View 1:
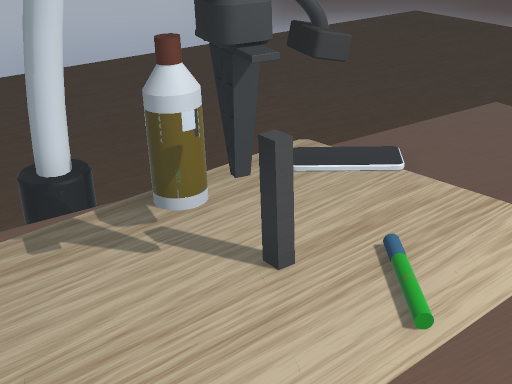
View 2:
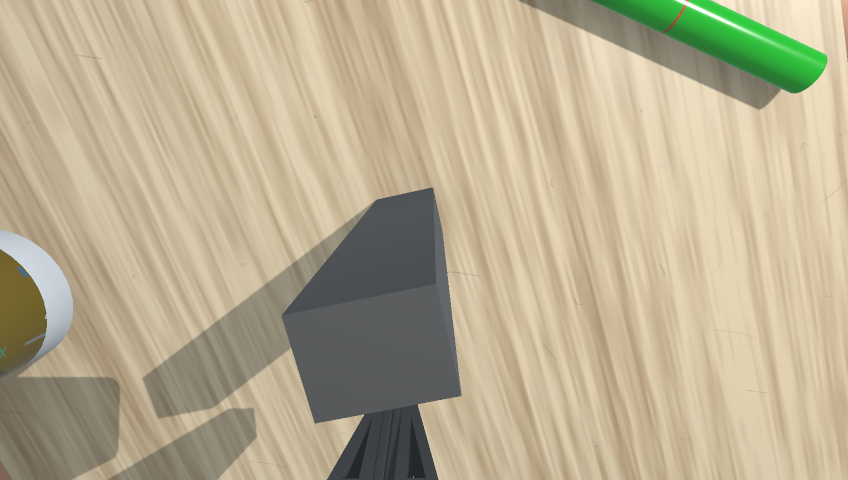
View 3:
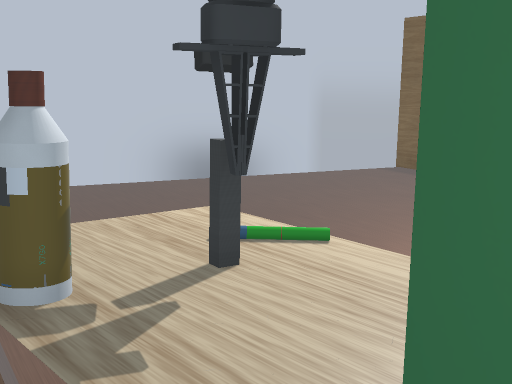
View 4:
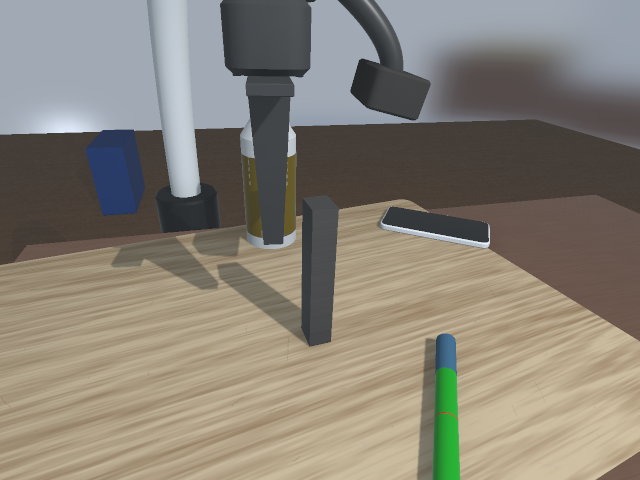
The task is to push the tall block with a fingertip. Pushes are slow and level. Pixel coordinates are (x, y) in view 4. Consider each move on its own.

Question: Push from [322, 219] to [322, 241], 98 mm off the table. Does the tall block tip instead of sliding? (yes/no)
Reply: yes

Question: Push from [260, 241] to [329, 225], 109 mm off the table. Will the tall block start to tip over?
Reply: Yes.
